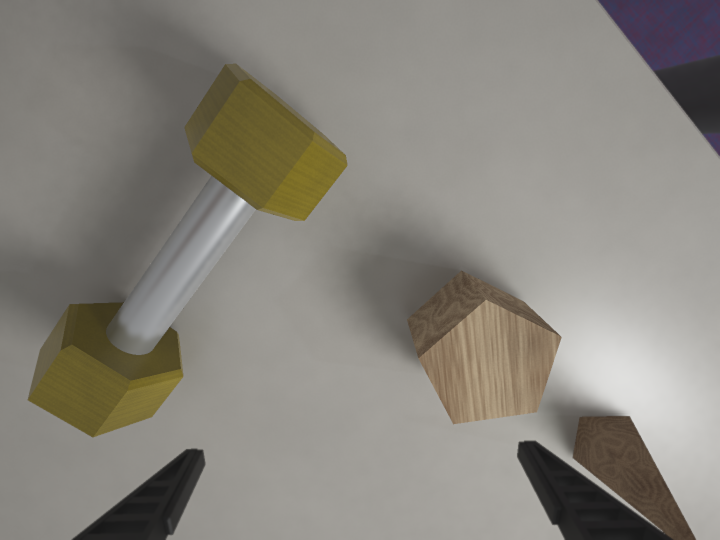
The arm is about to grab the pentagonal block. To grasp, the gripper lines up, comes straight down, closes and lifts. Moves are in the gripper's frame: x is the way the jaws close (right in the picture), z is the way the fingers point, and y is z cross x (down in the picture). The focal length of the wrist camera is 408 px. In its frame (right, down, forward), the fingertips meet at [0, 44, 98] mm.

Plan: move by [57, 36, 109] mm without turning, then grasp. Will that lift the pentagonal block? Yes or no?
Yes

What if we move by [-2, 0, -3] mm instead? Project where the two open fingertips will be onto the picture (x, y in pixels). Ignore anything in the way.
[193, 465] and [514, 457]

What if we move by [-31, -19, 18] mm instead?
[102, 350] and [382, 344]

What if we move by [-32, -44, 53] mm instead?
[147, 231] and [373, 226]

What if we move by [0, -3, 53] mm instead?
[255, 341] and [462, 336]
